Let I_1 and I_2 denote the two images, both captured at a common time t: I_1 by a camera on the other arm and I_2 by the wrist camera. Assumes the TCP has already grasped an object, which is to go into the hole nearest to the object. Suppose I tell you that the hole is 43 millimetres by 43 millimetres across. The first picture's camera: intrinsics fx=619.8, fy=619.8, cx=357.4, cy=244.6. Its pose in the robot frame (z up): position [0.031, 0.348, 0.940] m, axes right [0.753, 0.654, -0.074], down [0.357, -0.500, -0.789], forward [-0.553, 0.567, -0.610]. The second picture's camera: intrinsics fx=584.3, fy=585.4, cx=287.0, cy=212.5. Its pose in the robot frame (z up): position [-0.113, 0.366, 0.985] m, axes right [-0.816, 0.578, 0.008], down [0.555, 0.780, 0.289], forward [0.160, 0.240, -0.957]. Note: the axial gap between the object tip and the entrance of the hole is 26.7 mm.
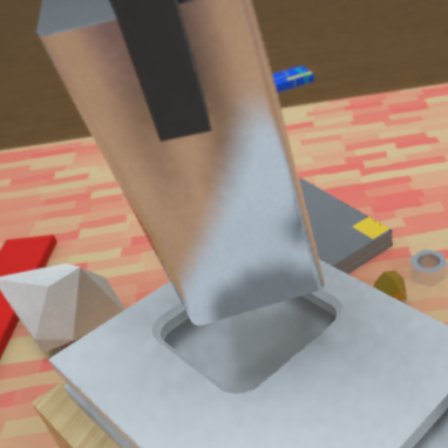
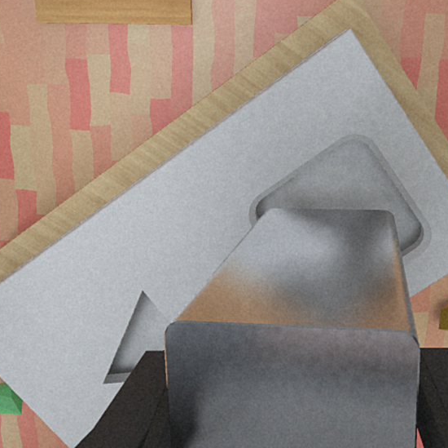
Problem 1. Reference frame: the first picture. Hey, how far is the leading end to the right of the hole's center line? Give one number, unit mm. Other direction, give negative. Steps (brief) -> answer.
Leading end at (250, 260), hole at (247, 317)
Gap along the axis ≈ 26.7 mm
Pushed straight in, it lands at (265, 327)
Its miss has a component of 15.3 px to the right
Scale that way ≈ 3.28 px/mm
Offset = 15.3 / 3.28 = 4.7 mm
Answer: 4.7
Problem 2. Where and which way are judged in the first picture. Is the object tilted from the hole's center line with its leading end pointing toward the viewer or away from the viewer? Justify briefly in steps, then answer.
Leading end at (250, 260)
30 mm back along its center line: (219, 179)
If it were straight, that would be at (228, 167)
The difference has a component of 8.3 px toward the viewer
At about 2.0 px/mm, that's 8.3 / 2.0 = 4.2 mm
Its rear end leans asin(4.2 / 30) = 8° that way, so its leading end points away from the viewer
Answer: away
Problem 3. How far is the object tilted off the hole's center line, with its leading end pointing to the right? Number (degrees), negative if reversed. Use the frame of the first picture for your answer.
5
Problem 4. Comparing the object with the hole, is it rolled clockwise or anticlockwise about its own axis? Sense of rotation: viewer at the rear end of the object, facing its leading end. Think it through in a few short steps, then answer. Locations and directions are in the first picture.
Across its leading end, its midline runs from (186, 278) to (312, 242)
Matched to the hole, that would run from (201, 302) to (294, 221)
So it's rolled about 34° clockwise
Answer: clockwise
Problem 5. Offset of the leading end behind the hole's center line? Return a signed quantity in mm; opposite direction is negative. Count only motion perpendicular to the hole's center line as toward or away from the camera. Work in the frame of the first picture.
-6.3
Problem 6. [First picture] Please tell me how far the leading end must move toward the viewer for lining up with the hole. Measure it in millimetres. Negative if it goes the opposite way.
-6.3
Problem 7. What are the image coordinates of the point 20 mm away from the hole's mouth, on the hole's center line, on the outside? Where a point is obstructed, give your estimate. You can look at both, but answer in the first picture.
(235, 268)
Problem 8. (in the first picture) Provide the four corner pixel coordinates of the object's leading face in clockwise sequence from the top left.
(182, 234), (299, 201), (327, 288), (192, 328)
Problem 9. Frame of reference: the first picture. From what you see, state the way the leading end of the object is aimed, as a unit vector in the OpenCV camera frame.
[0.12, 0.68, 0.73]
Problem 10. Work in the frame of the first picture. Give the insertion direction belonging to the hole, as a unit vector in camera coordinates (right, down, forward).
[0.07, 0.79, 0.61]
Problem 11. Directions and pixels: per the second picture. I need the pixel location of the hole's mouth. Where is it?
(340, 225)
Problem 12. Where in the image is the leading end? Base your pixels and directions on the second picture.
(327, 272)
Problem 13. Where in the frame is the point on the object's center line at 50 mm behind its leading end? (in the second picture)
(310, 349)
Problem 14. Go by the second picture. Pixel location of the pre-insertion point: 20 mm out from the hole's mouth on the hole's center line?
(347, 247)
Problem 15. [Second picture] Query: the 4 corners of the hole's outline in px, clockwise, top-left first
(247, 210), (360, 132), (432, 240), (323, 310)
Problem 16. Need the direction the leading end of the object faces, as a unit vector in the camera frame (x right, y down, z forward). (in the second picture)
[0.14, -0.20, 0.97]
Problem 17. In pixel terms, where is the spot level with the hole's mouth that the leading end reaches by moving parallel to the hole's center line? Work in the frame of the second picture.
(321, 240)
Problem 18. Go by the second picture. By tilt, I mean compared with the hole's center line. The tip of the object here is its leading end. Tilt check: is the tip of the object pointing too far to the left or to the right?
right
